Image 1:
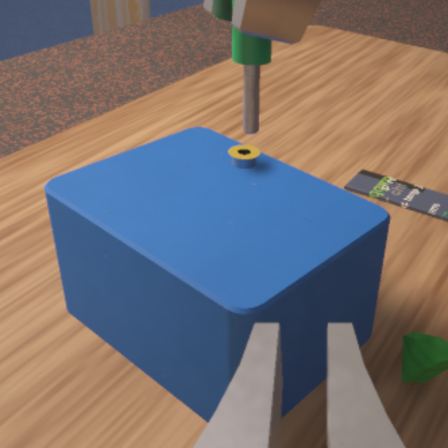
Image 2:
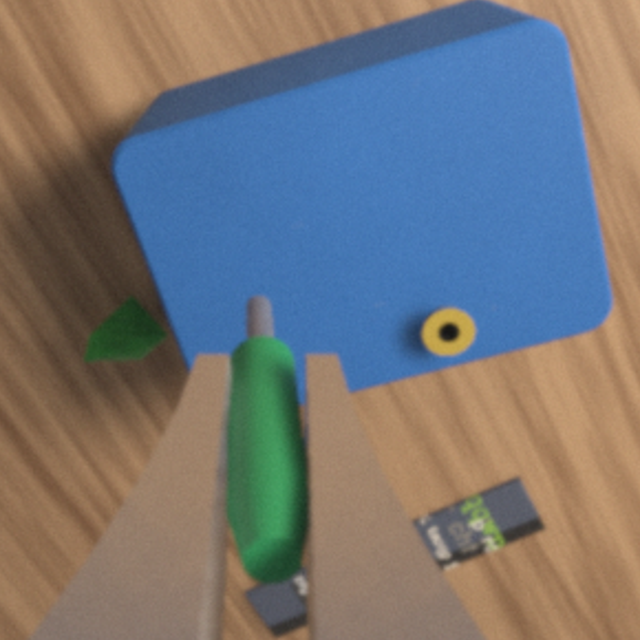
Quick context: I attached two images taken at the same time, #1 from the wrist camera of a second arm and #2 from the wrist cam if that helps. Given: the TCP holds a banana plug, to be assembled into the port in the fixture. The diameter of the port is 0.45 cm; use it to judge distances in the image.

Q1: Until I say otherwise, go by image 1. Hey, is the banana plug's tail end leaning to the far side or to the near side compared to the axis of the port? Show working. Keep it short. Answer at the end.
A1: If it were straight, the banana plug would be seen about 65° from end-on
It's seen about 69° from end-on
Its tail end leans 69 - 65 = 4° to the far side, so its tip points to the near side
Answer: far side

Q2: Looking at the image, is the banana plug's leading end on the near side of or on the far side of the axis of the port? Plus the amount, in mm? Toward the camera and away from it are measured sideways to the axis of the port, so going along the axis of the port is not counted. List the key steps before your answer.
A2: Image 1: tip at (251, 132), port at (244, 151)
Image 2: tip at (258, 304), port at (448, 332)
Let g be the gap along the axis, d the offset away from image 1's camera, and s the offset to the right in image 1
s ≈ 1.8 mm
In image 1 it looks 4.9 mm out along the axis: 0.89 g + 0.45 d = 4.9
In image 2 it looks -26.4 mm across the axis (right is positive): 0.61 d - 0.79 s = -26.4
Solving: g = 26.2 mm, d = -40.9 mm
Answer: near side, 40.9 mm
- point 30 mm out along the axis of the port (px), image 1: (245, 62)
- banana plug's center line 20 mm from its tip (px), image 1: (252, 51)
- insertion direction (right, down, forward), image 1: [-0.07, 0.84, 0.54]
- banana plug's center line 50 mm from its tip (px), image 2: (270, 531)
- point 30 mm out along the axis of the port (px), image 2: (483, 419)
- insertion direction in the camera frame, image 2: [0.00, -0.34, 0.94]
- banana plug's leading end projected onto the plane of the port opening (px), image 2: (262, 244)
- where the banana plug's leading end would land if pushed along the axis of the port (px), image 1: (249, 219)
